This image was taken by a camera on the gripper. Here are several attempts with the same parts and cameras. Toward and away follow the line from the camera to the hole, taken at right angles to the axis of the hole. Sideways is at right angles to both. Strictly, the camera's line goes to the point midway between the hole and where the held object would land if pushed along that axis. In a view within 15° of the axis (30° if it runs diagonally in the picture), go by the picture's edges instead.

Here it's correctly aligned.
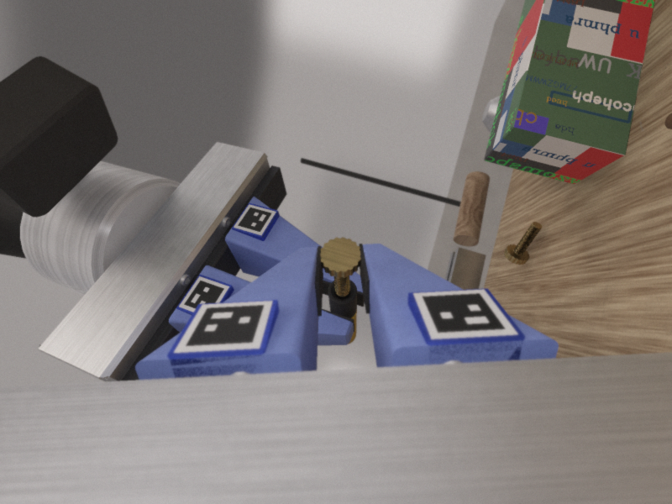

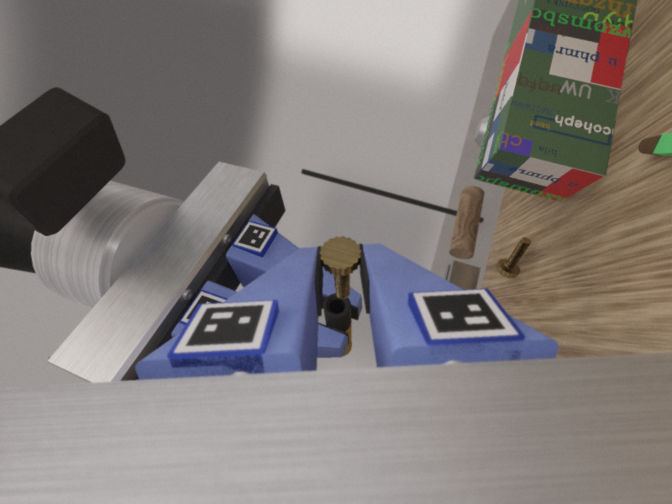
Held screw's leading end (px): (342, 292)
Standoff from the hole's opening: 10.4 mm

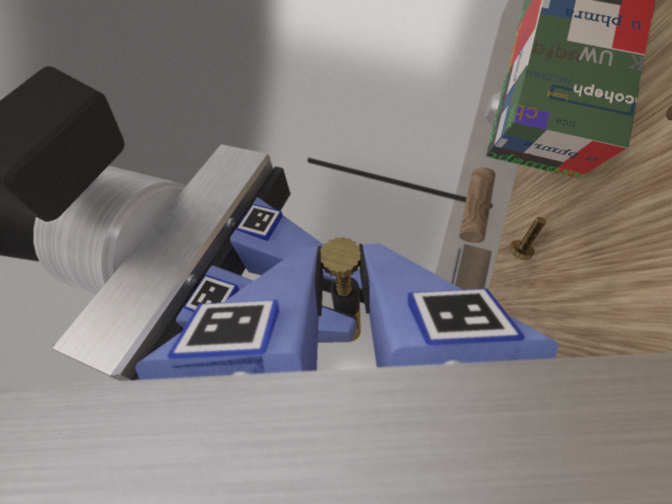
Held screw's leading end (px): (344, 289)
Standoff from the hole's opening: 1.6 mm

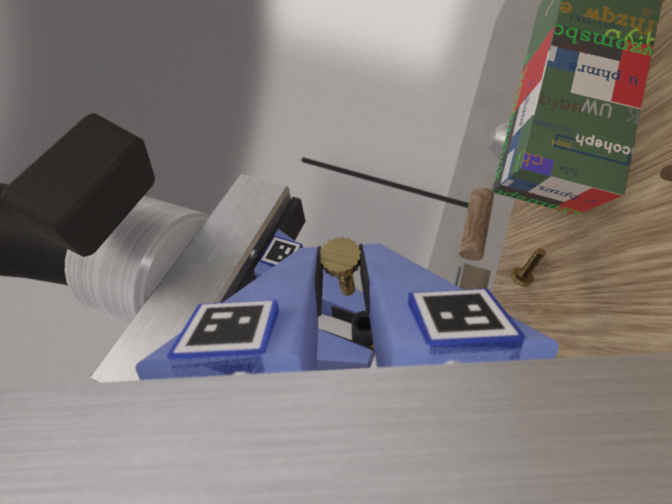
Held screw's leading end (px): (348, 289)
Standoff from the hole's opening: 20.7 mm

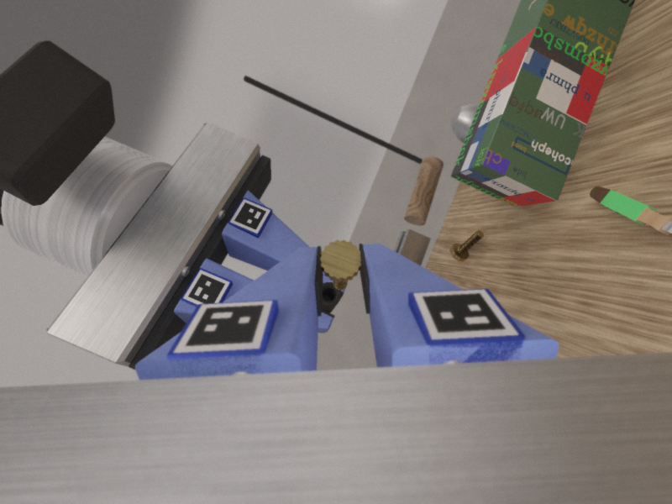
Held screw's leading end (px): (340, 283)
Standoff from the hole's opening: 27.1 mm

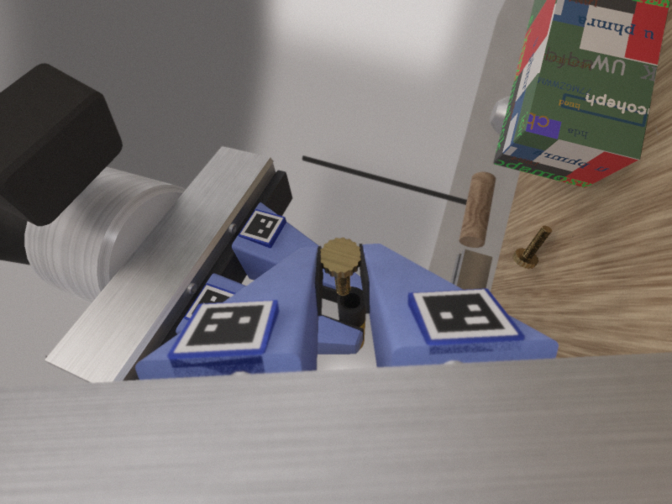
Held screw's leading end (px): (343, 289)
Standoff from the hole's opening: 0.2 mm

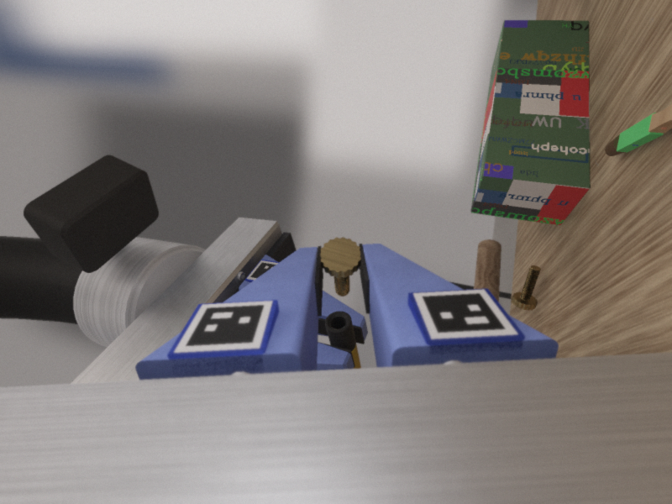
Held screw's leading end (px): (342, 290)
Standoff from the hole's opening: 19.0 mm

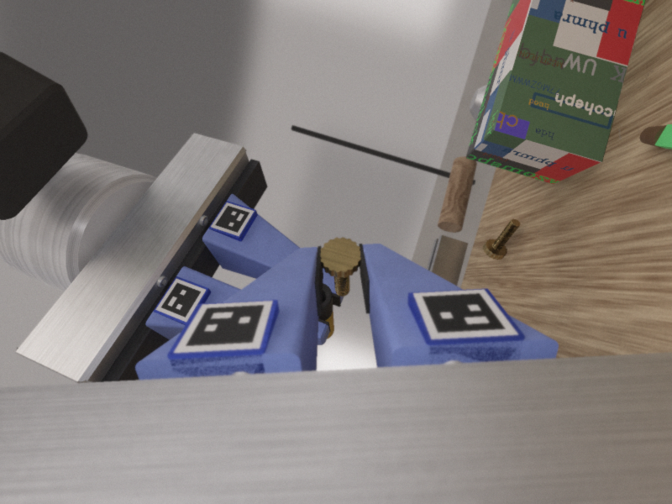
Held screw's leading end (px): (342, 290)
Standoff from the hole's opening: 3.6 mm
